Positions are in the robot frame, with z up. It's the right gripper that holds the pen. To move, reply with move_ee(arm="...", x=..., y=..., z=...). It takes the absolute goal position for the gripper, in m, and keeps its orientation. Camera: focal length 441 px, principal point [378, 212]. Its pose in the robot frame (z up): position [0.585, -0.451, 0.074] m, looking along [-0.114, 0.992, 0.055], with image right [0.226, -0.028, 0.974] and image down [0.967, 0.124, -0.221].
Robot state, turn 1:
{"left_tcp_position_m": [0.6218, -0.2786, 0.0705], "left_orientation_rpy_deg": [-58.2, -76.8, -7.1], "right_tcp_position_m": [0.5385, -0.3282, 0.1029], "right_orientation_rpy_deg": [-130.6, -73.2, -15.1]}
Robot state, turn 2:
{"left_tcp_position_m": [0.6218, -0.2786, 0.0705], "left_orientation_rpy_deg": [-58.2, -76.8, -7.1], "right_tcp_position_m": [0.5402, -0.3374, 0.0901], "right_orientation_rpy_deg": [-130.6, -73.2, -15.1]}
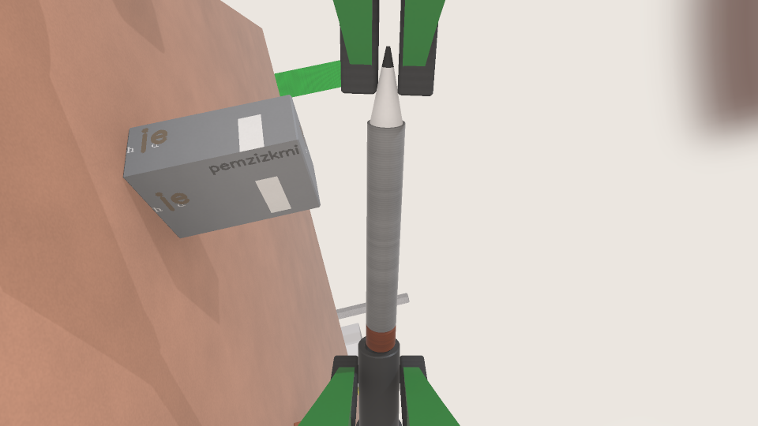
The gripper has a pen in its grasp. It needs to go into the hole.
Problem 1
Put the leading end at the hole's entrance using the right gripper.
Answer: move_ee(arm="right", x=0.5408, y=-0.3351, z=0.0895)
